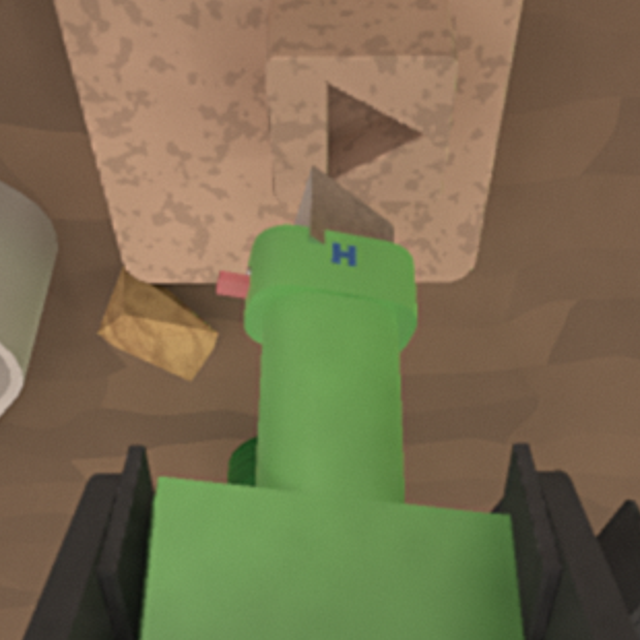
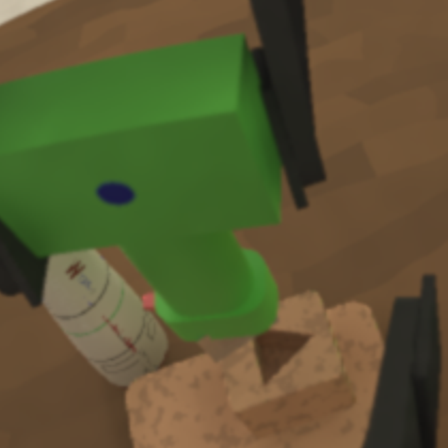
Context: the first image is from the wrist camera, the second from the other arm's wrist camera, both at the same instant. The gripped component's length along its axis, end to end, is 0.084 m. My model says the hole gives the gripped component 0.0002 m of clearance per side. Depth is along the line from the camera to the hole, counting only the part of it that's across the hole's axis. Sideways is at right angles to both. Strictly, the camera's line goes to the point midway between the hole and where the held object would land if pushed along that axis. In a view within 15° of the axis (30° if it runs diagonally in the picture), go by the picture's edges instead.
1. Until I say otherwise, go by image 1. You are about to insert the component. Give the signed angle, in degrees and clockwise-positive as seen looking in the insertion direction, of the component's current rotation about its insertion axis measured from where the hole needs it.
+14.5°
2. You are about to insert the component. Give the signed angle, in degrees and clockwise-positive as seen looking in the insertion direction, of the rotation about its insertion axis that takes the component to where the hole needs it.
-14.5°
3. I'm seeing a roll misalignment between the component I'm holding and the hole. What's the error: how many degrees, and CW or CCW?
14.5° CW
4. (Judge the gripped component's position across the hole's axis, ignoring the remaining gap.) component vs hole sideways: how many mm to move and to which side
5.1 mm, right
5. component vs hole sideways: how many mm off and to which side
5.1 mm, left
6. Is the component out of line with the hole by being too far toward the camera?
No
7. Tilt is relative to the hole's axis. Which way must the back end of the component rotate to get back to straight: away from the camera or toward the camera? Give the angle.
Toward the camera, 7.6°
